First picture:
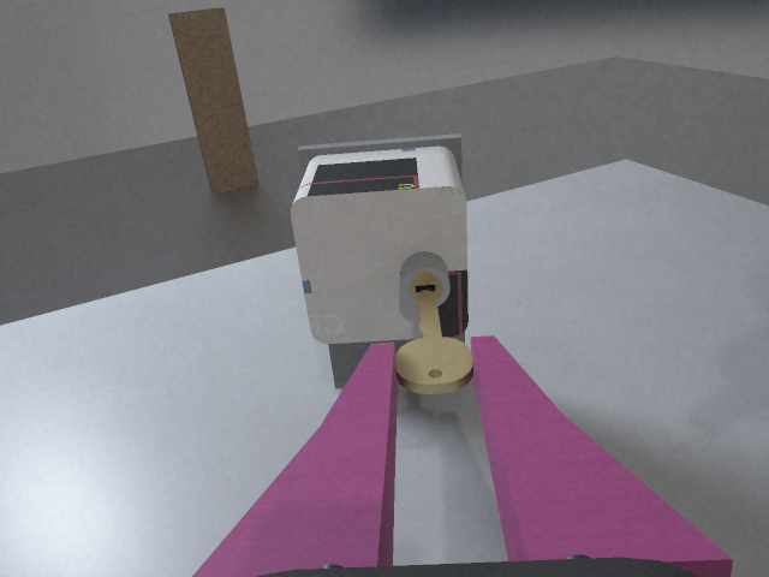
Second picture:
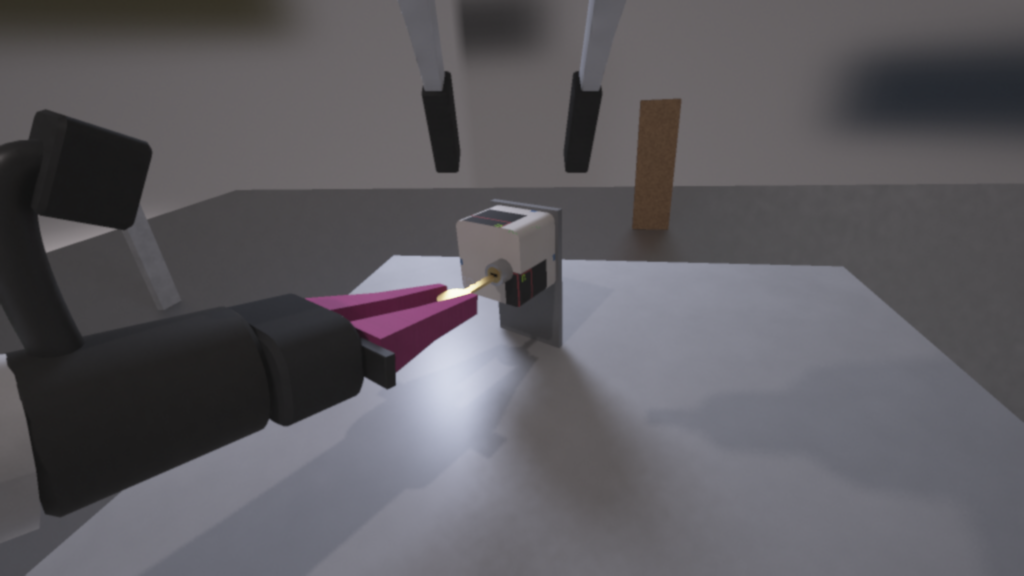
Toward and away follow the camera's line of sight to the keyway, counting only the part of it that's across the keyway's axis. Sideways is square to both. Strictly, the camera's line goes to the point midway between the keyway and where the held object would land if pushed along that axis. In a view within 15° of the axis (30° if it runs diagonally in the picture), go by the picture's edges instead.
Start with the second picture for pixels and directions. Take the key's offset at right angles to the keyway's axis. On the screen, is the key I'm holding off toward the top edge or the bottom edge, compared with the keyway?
bottom
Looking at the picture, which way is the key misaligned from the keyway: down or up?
Down
